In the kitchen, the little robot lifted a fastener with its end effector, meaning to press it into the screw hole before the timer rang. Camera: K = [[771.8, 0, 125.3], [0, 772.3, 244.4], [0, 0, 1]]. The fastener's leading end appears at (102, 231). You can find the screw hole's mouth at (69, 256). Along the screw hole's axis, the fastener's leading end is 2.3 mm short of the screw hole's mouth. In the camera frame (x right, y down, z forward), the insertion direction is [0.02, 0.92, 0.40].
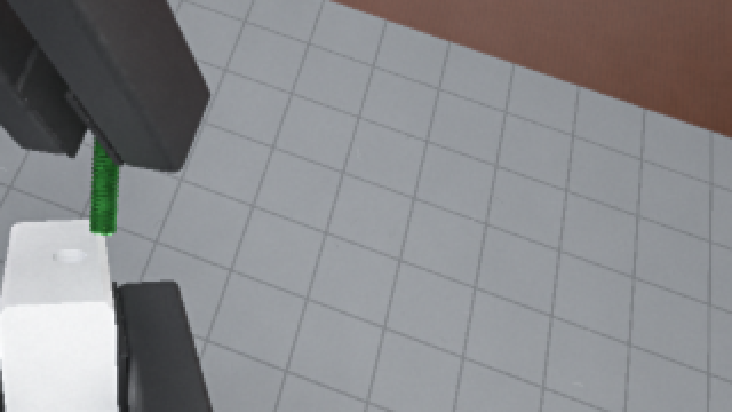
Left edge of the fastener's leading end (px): (88, 230)
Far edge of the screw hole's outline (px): (69, 249)
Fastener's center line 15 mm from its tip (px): (106, 161)
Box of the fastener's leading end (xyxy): [88, 227, 116, 235]
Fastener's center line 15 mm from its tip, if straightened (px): (100, 162)
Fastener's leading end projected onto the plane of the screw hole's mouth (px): (102, 241)
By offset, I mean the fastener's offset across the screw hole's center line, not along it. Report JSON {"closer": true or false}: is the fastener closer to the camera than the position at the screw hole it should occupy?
{"closer": false}
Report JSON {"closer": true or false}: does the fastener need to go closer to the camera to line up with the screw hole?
{"closer": true}
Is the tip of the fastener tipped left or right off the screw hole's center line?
Left
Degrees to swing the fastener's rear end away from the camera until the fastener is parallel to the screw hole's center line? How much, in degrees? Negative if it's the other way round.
-4
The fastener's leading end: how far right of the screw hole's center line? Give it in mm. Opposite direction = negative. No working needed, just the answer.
7.1
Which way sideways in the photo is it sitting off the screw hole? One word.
right
